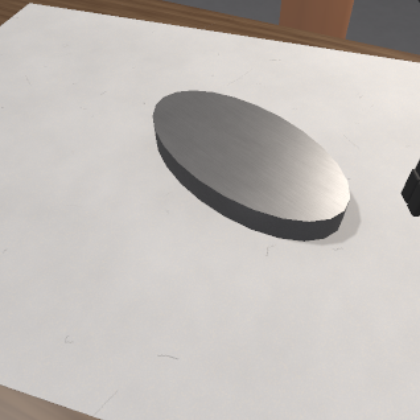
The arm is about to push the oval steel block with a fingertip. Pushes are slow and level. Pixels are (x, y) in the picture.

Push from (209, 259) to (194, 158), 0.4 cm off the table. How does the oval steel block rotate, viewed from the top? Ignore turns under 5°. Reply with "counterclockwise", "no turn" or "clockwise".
clockwise

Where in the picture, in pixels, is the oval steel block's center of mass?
(242, 157)
